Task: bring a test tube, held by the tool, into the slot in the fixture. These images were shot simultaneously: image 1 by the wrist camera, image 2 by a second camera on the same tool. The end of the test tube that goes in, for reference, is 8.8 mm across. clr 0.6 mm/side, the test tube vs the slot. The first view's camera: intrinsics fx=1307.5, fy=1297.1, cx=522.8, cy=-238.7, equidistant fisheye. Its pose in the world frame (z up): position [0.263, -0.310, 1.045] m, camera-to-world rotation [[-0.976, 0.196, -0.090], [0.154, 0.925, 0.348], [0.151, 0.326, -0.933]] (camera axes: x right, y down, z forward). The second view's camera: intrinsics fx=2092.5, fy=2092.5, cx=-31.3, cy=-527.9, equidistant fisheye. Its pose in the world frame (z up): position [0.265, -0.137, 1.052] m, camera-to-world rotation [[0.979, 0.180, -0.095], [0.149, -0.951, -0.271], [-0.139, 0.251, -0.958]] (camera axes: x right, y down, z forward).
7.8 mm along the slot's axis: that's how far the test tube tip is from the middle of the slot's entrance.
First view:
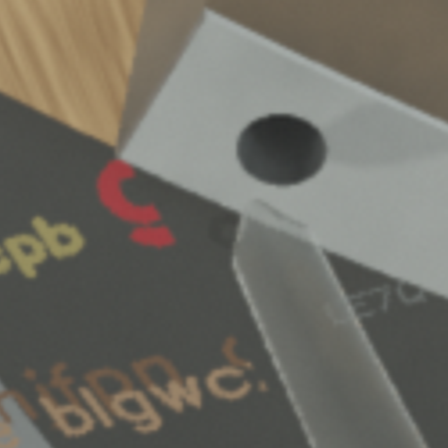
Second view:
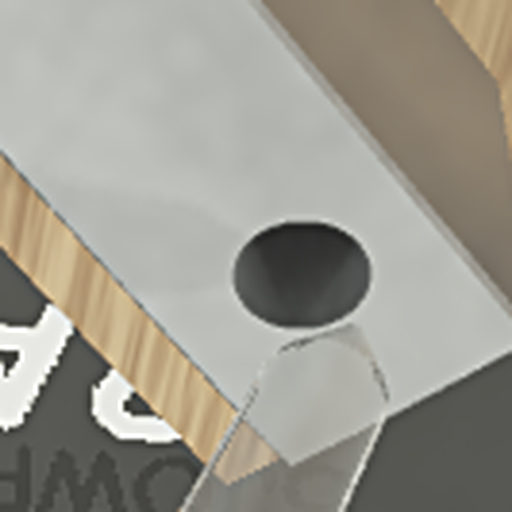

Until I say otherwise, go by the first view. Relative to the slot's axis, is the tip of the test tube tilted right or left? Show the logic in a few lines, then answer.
Tip at [253, 206]
30 mm back along its center line: [347, 405]
If it were straight, that would be at [248, 414]
The difference has a component of 99.5 px right
At about 11.48 px/mm, that's 99.5 / 11.48 = 8.7 mm
Its back end leans asin(8.7 / 30) = 17° that way, so its tip points left
Final answer: left

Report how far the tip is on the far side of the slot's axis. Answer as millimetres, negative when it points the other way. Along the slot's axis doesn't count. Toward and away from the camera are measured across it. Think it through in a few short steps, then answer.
The first view: tip at [253, 206], slot at [281, 150]
The second view: tip at [352, 337], slot at [302, 276]
Let g be the gap along the axis, d the offset away from the first view's camera, and s the offset to the right in the first view
s ≈ -2.9 mm
In the first view it looks 6.1 mm out along the axis: 0.59 g + 0.81 d + 0.01 s = 6.1
In the second view it looks 4.4 mm out along the axis: 0.59 g - 0.71 d - 0.38 s = 4.4
Solving: g = 7.8 mm, d = 1.9 mm
Final answer: 1.9
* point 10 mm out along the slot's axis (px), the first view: [281, 206]
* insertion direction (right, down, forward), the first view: [-0.15, -0.33, 0.93]
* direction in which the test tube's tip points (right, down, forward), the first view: [-0.43, -0.33, 0.84]
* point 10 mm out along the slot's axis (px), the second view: [301, 361]
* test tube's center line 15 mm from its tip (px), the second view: [294, 450]
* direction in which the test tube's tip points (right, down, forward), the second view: [0.39, -0.12, 0.91]
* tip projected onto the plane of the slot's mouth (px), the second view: [350, 271]
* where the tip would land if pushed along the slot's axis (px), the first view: [255, 163]

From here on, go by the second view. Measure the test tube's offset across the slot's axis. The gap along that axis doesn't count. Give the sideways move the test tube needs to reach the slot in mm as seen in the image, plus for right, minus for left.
-3.5 mm

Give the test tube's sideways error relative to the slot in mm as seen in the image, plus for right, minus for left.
+3.5 mm

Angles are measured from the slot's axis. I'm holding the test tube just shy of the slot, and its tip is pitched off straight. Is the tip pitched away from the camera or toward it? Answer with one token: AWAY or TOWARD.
AWAY

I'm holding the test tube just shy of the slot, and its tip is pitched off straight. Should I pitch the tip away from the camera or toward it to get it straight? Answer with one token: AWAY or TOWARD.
TOWARD

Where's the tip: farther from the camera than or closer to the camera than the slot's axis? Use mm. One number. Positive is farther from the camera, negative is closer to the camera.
-0.3
